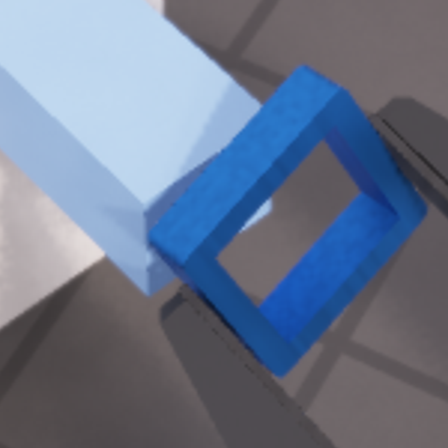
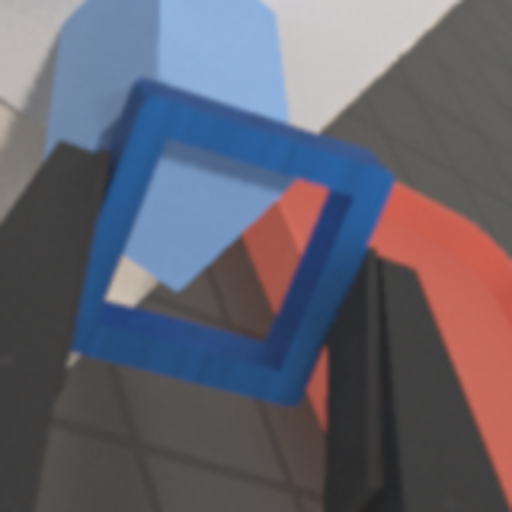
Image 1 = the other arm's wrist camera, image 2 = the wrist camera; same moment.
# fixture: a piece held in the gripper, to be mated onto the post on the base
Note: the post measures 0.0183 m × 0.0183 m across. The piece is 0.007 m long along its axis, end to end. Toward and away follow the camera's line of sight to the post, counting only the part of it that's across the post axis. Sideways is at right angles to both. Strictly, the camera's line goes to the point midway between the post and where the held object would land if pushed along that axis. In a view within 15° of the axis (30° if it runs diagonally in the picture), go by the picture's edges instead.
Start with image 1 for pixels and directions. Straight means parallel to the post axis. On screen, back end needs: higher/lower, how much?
Lower, 6.0°
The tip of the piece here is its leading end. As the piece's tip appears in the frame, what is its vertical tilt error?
Tip tilted down
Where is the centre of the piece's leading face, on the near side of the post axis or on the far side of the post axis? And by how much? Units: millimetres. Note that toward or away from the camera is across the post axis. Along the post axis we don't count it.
Far side, 0.3 mm
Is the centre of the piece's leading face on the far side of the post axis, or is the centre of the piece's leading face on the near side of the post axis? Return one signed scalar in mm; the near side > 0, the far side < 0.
-0.3
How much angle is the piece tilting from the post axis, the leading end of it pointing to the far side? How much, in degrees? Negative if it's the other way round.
14.8
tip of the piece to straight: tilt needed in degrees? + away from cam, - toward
-14.8°
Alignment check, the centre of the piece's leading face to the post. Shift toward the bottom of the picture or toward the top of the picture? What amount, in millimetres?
Down, 4.6 mm
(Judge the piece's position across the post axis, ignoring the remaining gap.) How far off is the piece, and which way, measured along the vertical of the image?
4.6 mm toward the top
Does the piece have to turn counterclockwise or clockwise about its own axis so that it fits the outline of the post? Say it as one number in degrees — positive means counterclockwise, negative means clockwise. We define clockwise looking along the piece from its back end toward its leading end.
-19.0
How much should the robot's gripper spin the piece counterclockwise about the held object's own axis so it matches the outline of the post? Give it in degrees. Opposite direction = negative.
-19.0
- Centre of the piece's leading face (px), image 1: x=272, y=209
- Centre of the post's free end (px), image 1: x=209, y=207
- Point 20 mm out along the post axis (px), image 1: x=331, y=323
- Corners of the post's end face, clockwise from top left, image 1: x=143, y=203, x=271, y=114, x=269, y=211, x=148, y=297
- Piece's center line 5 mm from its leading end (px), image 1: x=301, y=230
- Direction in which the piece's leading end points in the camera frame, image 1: [-0.59, -0.39, 0.71]
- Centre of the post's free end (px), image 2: x=168, y=188
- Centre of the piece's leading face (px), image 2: x=212, y=233
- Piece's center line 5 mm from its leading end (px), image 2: x=222, y=252
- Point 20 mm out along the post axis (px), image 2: x=167, y=310
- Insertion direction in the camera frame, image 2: [-0.08, -0.53, 0.84]
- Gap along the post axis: 5.7 mm
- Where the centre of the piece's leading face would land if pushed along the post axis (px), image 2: x=211, y=201
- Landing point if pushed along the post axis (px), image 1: x=238, y=178
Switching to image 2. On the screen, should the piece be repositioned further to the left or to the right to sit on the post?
It should be repositioned further to the left.
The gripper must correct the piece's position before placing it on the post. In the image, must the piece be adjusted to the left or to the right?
To the left
